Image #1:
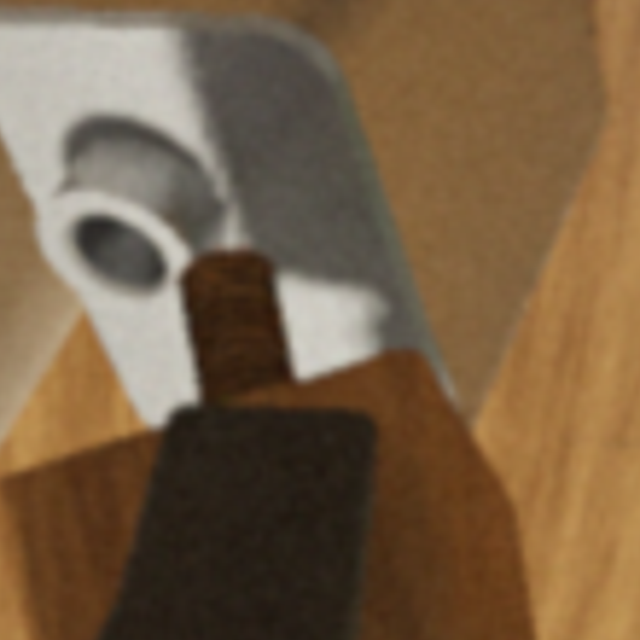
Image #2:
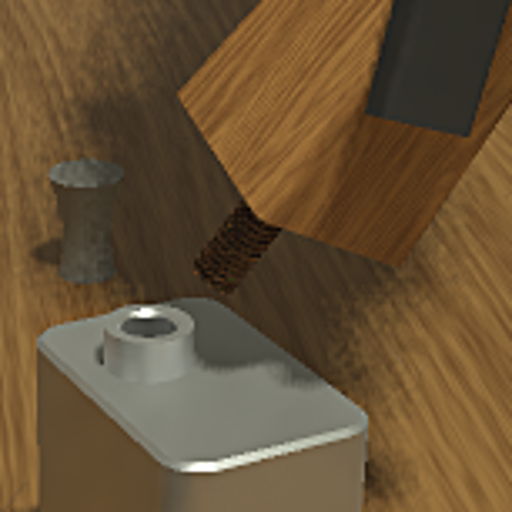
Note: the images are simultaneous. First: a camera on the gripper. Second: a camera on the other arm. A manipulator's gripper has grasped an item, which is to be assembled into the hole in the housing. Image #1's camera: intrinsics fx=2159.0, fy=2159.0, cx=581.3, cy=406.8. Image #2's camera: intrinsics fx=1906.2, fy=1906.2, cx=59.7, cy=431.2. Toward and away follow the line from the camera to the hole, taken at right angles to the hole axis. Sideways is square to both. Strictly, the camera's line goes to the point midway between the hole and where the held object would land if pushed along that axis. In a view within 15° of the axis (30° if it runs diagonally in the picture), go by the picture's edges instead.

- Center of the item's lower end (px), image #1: (224, 273)
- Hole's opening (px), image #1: (116, 256)
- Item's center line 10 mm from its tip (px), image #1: (247, 383)
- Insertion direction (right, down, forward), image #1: [0.29, -0.72, 0.63]
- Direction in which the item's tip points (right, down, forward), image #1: [-0.24, -0.86, 0.46]
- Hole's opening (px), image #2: (148, 323)
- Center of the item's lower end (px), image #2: (212, 277)
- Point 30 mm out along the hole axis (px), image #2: (151, 136)
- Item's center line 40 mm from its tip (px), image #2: (370, 75)
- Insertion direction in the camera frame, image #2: [0.01, 0.88, 0.48]
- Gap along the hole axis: 3.9 mm
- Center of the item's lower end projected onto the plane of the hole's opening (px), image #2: (211, 300)
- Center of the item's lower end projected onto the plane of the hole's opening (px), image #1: (244, 239)
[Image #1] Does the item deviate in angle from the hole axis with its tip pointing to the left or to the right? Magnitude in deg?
Left, 33°
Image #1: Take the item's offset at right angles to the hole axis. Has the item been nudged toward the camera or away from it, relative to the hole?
Toward it
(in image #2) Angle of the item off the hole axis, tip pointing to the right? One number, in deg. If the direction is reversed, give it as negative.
-33
